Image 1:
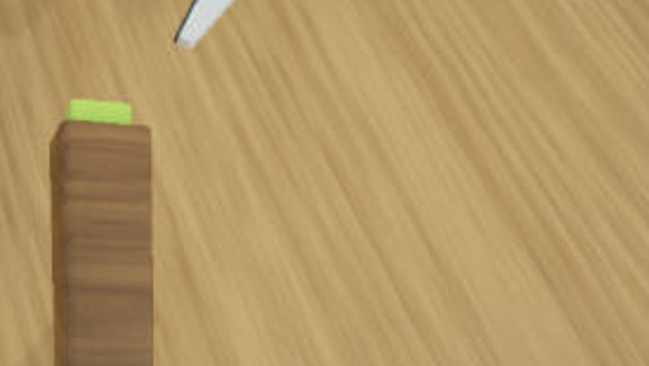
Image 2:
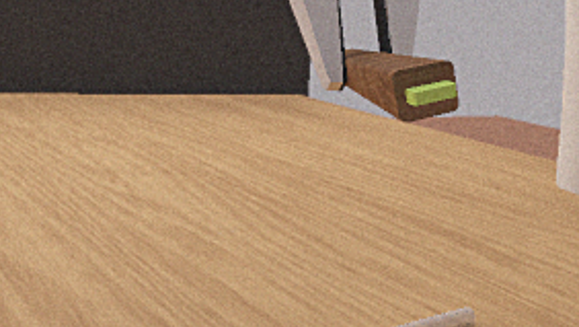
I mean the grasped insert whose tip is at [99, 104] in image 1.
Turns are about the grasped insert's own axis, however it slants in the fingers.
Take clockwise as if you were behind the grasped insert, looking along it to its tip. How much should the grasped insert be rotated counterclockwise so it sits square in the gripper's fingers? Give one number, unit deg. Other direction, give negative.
14
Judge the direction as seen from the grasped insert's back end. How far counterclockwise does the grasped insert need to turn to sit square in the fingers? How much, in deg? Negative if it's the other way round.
14
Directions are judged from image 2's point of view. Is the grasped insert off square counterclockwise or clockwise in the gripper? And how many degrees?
Counterclockwise, 14°
